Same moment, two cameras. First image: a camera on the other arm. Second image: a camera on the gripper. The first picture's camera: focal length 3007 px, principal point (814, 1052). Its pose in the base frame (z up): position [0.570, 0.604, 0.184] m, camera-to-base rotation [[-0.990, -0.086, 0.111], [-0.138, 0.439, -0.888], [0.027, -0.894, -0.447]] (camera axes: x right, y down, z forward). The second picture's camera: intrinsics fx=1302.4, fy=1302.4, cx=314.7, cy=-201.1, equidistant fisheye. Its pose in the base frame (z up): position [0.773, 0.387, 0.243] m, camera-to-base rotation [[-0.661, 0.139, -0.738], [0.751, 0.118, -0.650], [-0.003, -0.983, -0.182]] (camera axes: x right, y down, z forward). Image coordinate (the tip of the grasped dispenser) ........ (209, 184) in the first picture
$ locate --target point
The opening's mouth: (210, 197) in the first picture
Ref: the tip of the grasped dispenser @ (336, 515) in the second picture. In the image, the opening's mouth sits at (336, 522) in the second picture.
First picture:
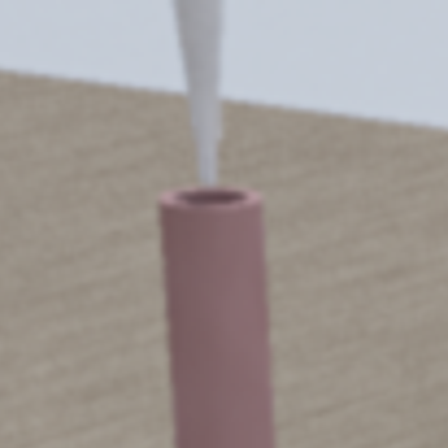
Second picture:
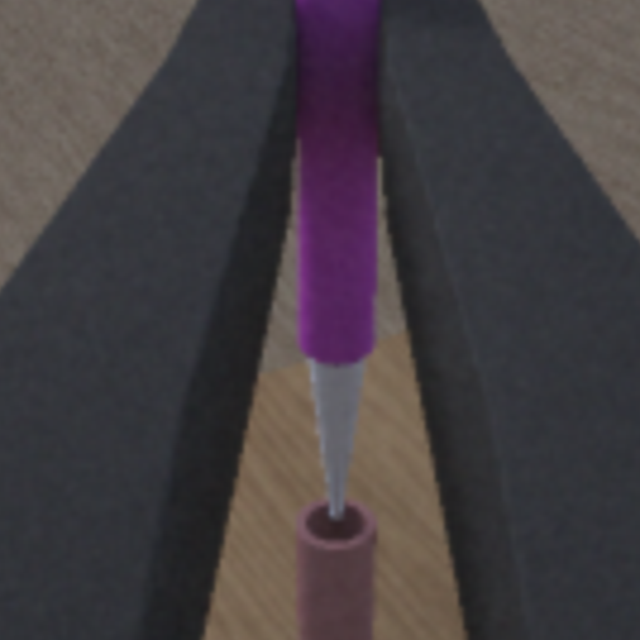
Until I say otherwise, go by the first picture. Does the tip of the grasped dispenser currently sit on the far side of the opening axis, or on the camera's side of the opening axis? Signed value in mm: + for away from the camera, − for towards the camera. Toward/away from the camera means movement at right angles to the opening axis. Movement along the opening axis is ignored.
0.0

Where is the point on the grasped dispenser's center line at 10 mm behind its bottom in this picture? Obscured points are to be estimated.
(203, 82)

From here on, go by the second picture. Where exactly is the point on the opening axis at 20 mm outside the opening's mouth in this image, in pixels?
(337, 406)

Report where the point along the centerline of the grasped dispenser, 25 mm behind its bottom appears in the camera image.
(337, 366)

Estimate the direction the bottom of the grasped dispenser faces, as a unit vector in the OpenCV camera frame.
[0.00, 0.98, 0.18]

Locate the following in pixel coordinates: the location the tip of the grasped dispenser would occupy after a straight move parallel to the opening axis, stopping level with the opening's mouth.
(336, 522)

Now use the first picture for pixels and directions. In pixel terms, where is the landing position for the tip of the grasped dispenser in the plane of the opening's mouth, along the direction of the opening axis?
(210, 197)
